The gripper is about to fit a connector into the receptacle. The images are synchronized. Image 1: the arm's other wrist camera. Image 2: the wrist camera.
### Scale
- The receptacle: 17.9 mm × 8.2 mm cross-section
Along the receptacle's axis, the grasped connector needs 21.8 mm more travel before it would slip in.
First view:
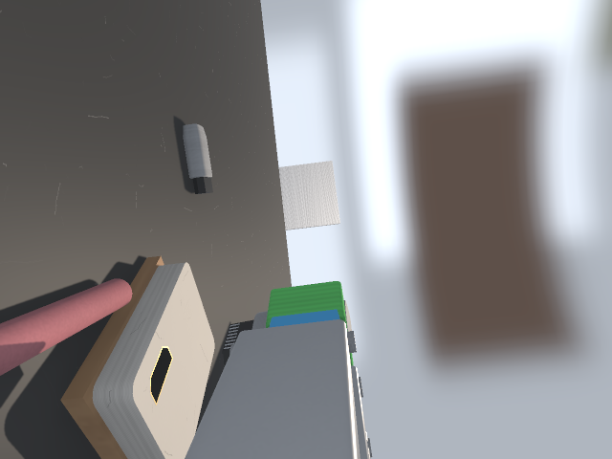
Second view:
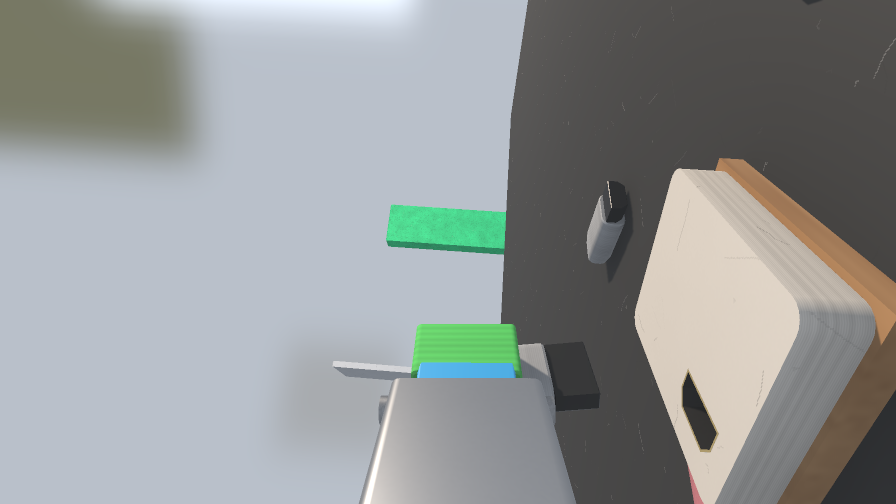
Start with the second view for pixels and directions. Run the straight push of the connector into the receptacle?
No. Tilt the connector's tail end 9 deg toward the top of the picture and 3 deg to the near side, pivoting on its tip. Shift the connector 6.0 mm toward the bottom of the picture and 5.9 mm to the near side. Then push it straight in.
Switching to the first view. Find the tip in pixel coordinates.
(229, 344)
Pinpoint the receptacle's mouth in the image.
(160, 370)
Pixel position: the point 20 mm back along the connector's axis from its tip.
(285, 335)
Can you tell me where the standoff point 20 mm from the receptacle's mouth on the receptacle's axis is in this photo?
(220, 364)
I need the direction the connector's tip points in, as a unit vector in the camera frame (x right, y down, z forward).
[-0.96, 0.22, 0.17]
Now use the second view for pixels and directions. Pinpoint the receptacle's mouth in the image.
(696, 413)
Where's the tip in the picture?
(591, 377)
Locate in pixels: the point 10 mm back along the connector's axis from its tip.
(548, 381)
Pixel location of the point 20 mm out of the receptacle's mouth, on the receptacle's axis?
(605, 406)
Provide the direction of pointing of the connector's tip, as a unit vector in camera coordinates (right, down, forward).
[0.99, -0.10, -0.07]
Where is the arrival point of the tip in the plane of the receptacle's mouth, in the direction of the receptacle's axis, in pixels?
(684, 385)
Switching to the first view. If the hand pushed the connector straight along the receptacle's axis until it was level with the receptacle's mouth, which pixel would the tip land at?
(168, 351)
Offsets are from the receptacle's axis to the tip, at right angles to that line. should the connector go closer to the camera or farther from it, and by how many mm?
closer to the camera, 6.0 mm
